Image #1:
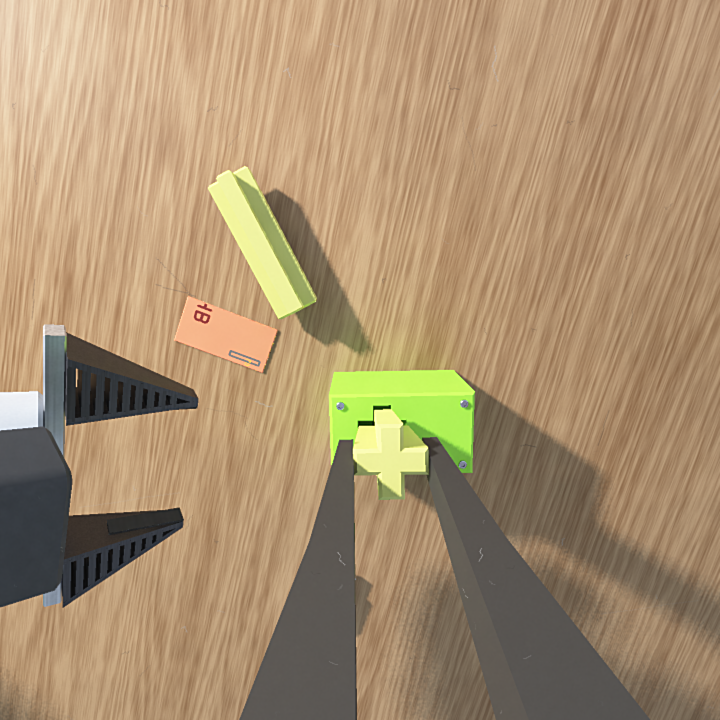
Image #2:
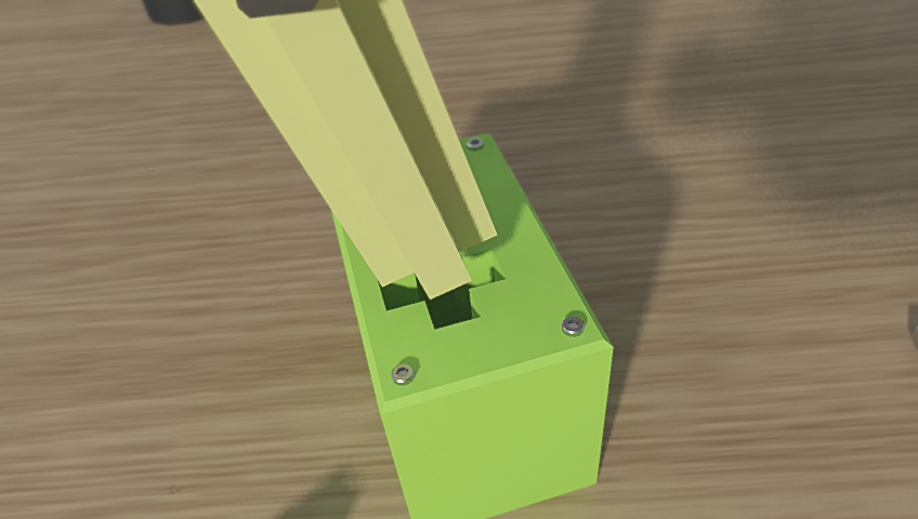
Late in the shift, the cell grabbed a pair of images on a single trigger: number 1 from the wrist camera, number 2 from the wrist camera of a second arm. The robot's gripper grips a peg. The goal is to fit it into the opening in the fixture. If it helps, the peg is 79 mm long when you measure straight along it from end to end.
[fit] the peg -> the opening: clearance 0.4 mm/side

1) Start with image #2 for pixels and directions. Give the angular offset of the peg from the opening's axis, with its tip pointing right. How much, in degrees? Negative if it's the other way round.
13

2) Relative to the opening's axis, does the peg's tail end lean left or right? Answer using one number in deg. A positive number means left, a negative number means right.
13

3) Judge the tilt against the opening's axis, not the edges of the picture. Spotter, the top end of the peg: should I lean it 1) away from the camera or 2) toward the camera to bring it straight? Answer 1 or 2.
1

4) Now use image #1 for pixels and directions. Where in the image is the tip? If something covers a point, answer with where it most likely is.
[383, 434]

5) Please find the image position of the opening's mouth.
[382, 428]

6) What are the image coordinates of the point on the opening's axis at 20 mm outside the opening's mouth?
[384, 443]

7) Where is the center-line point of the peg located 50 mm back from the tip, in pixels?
[387, 448]

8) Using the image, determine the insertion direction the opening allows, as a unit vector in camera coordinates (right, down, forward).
[-0.01, -0.19, 0.98]

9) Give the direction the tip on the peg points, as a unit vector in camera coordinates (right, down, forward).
[0.02, 0.05, 1.00]

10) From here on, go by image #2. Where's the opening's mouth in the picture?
[441, 279]

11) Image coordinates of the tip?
[436, 250]

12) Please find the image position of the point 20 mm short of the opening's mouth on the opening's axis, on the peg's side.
[429, 202]

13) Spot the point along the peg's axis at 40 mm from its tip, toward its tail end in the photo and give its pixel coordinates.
[348, 83]

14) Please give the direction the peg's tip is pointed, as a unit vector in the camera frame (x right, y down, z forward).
[0.30, 0.61, 0.73]

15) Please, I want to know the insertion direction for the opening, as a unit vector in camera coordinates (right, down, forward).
[0.08, 0.71, 0.70]

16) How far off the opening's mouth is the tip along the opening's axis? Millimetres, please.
8 mm

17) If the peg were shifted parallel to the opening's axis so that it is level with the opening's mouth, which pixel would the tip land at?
[440, 278]

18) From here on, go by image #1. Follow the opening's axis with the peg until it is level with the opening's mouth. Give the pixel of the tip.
[382, 428]
